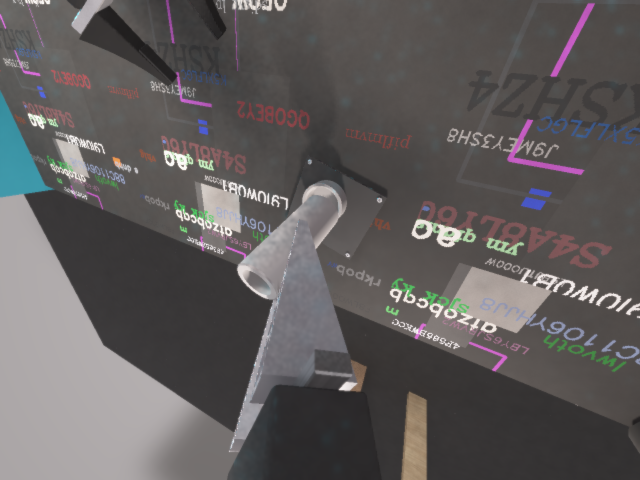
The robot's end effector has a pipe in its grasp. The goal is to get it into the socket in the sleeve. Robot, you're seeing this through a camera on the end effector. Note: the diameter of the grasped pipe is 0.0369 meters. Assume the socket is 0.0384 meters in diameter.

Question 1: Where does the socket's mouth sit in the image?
(321, 205)
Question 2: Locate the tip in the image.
(321, 211)
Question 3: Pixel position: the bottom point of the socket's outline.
(321, 221)
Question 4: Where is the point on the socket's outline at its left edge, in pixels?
(305, 203)
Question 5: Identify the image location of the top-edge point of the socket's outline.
(321, 187)
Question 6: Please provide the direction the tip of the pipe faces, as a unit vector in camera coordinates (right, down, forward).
[0.47, -0.61, 0.64]
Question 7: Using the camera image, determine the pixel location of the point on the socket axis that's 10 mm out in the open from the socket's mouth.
(317, 207)
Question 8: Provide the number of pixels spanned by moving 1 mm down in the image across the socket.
0.9
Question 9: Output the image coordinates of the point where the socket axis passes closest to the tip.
(311, 211)
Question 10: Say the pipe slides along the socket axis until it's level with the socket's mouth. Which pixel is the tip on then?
(330, 205)
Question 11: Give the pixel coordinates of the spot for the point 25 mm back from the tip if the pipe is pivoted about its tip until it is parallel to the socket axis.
(310, 220)
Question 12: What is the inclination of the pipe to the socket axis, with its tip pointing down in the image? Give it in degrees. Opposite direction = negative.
-16
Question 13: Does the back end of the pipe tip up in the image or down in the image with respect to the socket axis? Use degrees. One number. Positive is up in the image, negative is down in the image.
-16
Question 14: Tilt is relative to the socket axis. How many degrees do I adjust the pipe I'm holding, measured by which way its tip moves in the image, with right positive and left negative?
-7°
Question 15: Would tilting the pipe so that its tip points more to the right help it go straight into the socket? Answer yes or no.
no
